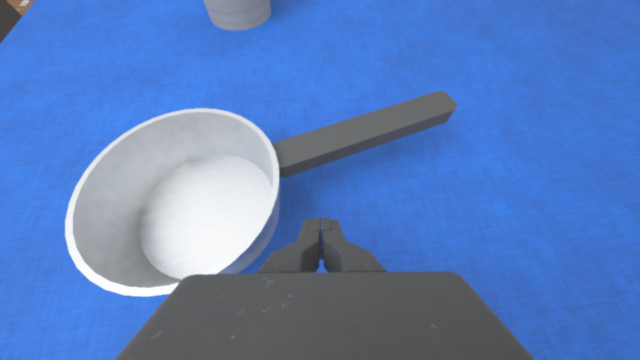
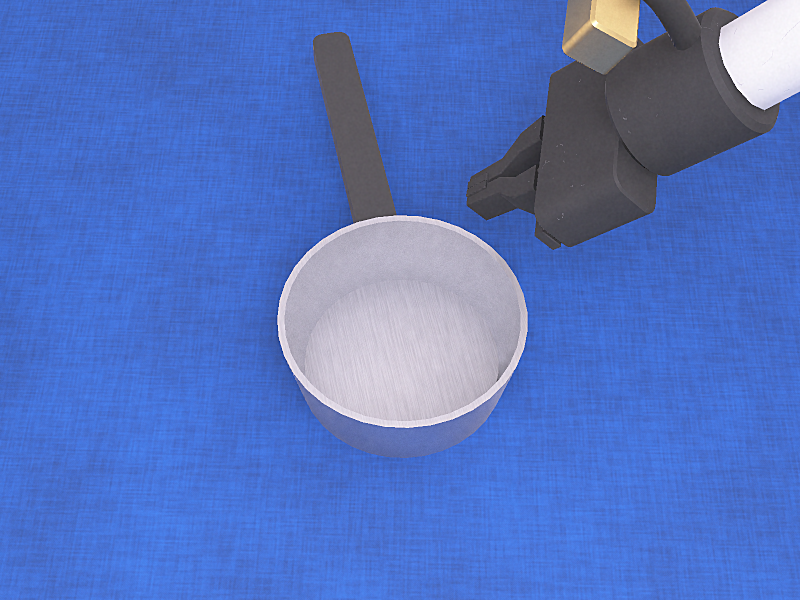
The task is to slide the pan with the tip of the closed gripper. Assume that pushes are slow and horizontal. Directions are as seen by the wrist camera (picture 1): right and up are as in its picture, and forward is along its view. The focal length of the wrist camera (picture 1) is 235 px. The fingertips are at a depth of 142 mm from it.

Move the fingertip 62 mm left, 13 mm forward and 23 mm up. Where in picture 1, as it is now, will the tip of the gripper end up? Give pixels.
[226, 192]

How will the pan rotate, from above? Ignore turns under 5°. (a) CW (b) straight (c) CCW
b
